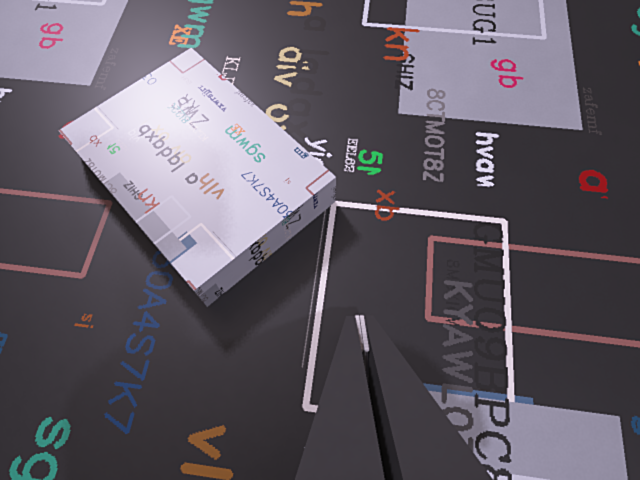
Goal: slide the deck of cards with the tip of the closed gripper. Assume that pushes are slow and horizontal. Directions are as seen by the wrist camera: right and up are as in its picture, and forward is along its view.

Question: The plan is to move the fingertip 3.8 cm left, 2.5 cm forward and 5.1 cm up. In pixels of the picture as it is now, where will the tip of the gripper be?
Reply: [257, 189]

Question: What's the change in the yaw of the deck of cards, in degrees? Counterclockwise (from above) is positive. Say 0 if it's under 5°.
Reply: 8
